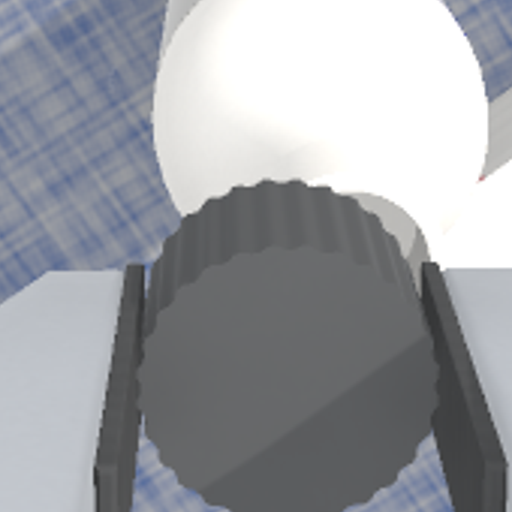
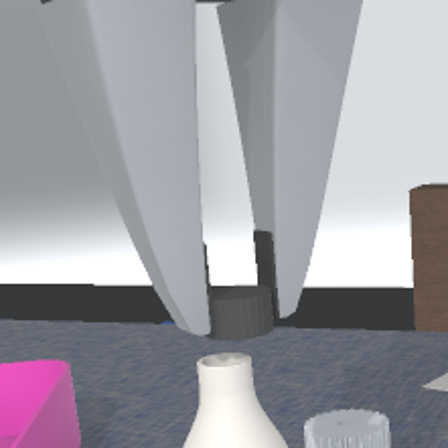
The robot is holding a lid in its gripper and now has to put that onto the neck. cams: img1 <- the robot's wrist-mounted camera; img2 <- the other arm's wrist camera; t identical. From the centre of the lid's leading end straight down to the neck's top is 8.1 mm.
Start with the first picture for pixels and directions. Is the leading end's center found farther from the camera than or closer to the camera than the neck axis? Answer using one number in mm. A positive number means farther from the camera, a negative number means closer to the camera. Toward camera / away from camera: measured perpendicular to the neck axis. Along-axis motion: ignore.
-1.3
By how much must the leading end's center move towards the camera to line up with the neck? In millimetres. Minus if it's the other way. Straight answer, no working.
-1.3
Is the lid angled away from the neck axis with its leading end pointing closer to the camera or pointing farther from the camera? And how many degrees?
0°
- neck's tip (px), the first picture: [350, 266]
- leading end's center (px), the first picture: [280, 306]
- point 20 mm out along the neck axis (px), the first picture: [375, 385]
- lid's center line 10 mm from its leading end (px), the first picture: [286, 368]
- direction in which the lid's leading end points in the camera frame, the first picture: [-0.02, -0.20, 0.98]
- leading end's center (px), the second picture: [239, 331]
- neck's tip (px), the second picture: [223, 359]
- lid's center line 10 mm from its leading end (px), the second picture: [236, 300]
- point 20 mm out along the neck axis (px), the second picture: [217, 298]
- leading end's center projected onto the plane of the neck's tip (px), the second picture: [242, 355]
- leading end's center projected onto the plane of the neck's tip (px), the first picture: [276, 263]
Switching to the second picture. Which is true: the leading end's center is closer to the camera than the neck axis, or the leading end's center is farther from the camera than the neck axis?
farther
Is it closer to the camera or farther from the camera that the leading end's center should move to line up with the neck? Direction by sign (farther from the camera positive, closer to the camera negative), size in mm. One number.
-2.7
